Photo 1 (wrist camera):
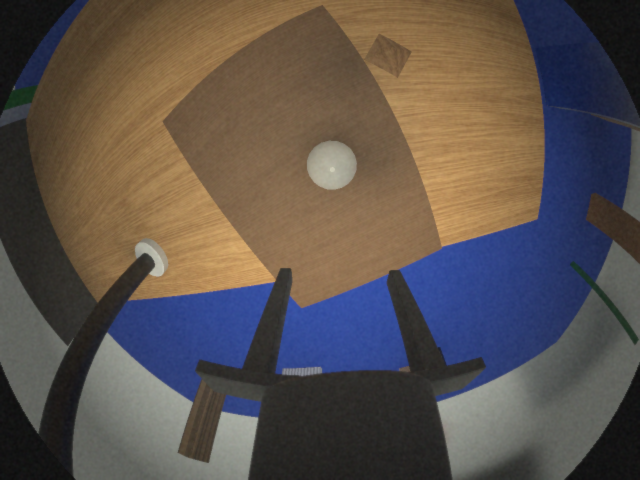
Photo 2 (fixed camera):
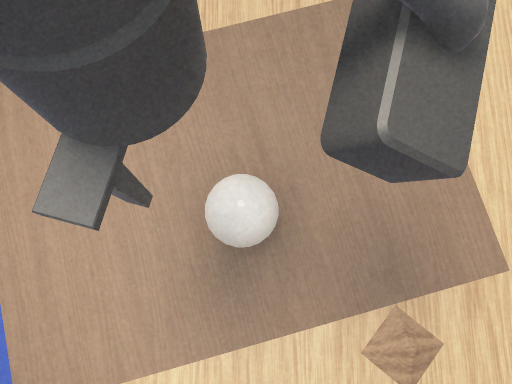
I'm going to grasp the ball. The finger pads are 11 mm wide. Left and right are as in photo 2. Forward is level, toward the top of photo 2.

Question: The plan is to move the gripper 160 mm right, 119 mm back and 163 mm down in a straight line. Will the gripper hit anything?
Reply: No
